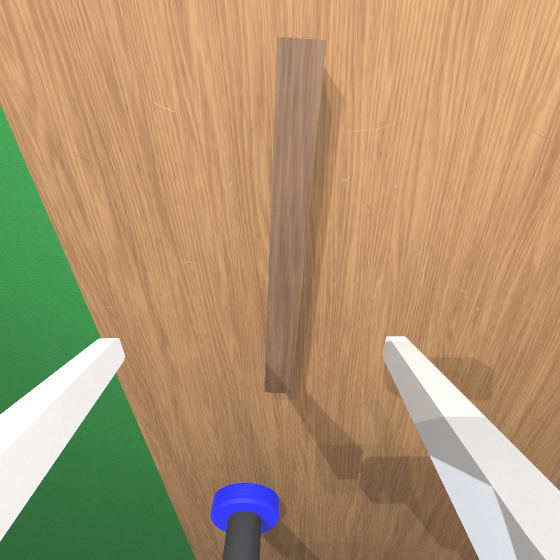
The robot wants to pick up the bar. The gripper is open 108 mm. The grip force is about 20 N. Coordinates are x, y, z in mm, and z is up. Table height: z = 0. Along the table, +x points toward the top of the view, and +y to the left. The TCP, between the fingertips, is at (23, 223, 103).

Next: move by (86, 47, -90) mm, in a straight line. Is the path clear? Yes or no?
No

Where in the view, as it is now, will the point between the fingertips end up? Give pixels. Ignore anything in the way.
(178, 128)

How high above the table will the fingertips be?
14 mm

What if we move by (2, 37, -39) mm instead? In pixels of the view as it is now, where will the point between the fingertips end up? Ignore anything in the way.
(191, 296)

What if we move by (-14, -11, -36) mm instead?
(279, 323)
